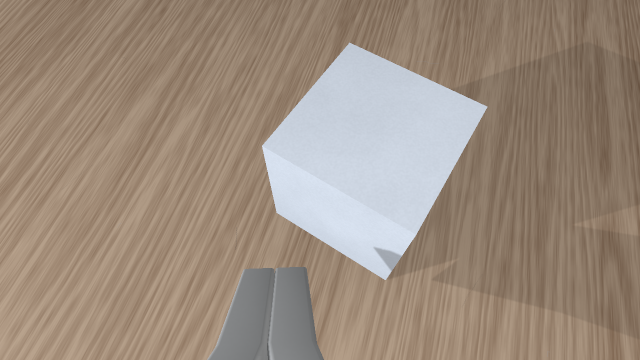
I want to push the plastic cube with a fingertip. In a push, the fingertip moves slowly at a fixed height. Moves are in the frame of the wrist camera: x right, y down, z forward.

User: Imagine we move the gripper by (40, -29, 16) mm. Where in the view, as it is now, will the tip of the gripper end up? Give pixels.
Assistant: (404, 187)

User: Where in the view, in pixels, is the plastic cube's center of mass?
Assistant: (368, 166)

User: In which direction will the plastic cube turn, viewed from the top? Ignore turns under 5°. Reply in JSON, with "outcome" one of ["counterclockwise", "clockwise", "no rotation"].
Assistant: {"outcome": "counterclockwise"}

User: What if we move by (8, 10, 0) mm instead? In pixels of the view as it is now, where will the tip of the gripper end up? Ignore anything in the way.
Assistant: (306, 327)

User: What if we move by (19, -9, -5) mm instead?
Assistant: (346, 265)

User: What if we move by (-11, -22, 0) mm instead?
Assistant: (238, 216)

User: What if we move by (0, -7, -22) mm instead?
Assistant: (266, 287)

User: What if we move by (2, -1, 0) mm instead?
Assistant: (285, 291)
